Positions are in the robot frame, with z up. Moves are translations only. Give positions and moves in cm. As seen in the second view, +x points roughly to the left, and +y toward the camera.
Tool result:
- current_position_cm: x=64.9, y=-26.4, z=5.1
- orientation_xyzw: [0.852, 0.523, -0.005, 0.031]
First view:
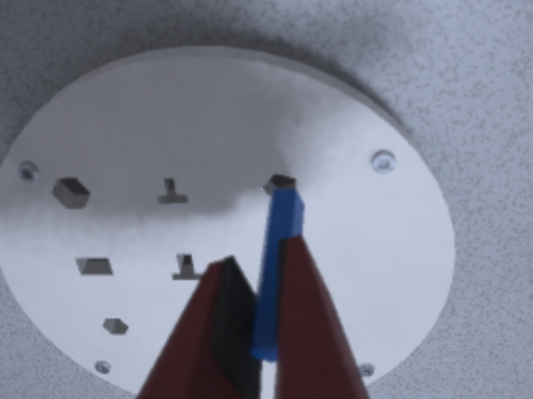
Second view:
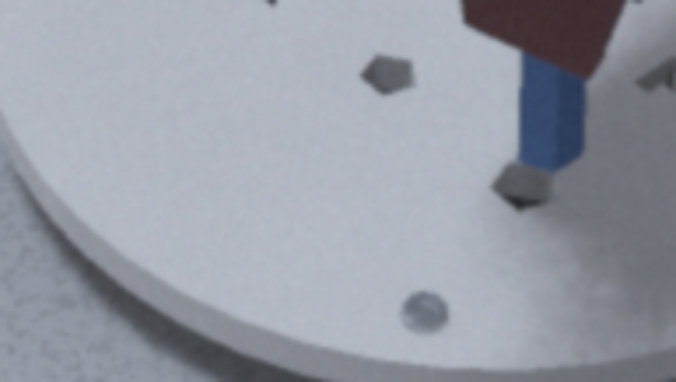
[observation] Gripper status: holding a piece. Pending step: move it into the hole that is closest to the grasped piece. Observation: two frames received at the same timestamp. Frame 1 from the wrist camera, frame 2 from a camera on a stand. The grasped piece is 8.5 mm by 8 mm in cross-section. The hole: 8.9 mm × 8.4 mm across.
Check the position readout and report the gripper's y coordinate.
-26.4
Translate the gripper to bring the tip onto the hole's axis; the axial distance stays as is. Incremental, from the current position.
x=0.2, y=-0.4, z=0.0
